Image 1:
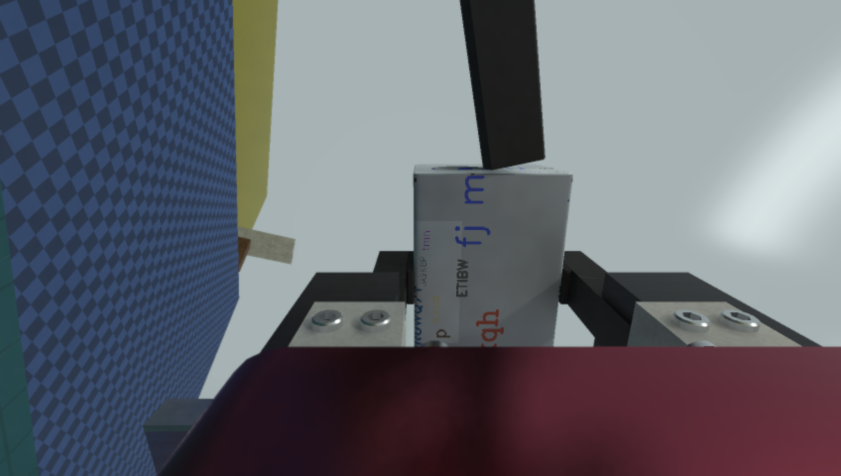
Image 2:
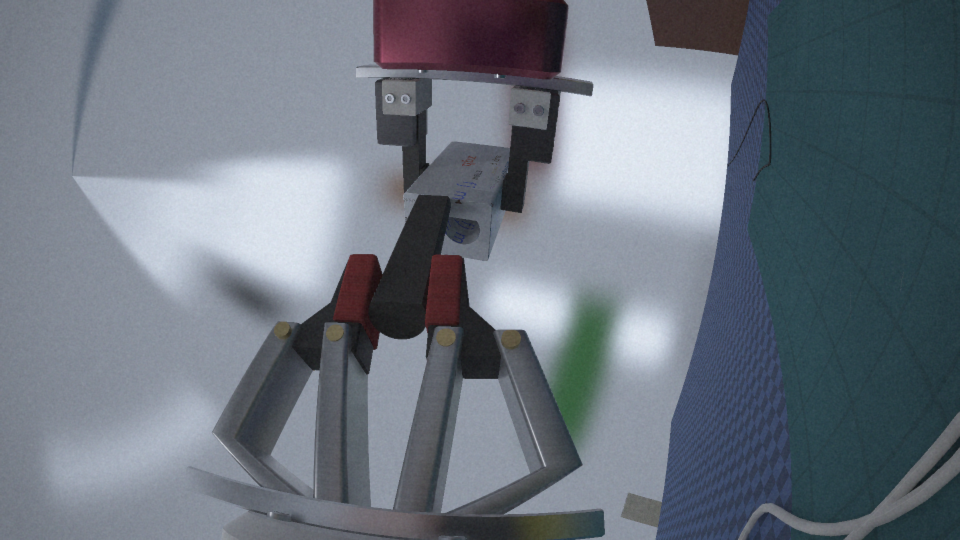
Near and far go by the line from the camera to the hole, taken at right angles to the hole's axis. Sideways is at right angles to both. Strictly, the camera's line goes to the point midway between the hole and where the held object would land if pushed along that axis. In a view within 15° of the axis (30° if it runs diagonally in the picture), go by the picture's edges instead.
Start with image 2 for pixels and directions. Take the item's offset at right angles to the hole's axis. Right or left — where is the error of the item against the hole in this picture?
Left

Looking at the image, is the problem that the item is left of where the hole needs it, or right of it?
It's left of it.

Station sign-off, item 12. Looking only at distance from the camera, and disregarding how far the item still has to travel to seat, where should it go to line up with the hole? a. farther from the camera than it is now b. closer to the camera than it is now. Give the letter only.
a

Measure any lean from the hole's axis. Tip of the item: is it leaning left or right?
Left.

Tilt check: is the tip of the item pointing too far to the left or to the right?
left

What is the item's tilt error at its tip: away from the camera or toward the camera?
The tip is off by 12° away from the camera.
